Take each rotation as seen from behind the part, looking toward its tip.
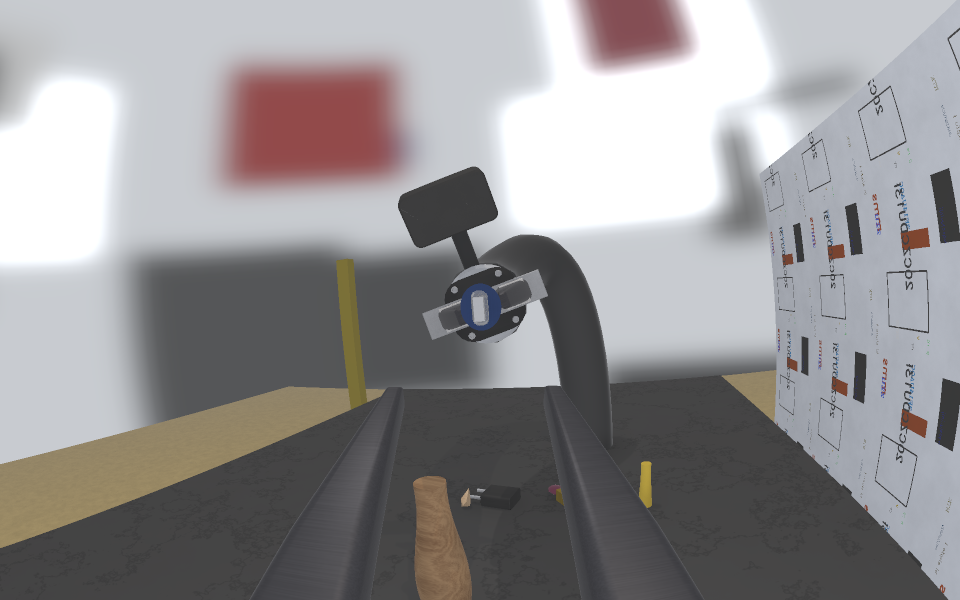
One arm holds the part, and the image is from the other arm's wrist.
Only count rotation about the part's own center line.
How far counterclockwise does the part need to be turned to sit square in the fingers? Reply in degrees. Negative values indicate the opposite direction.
-15.9
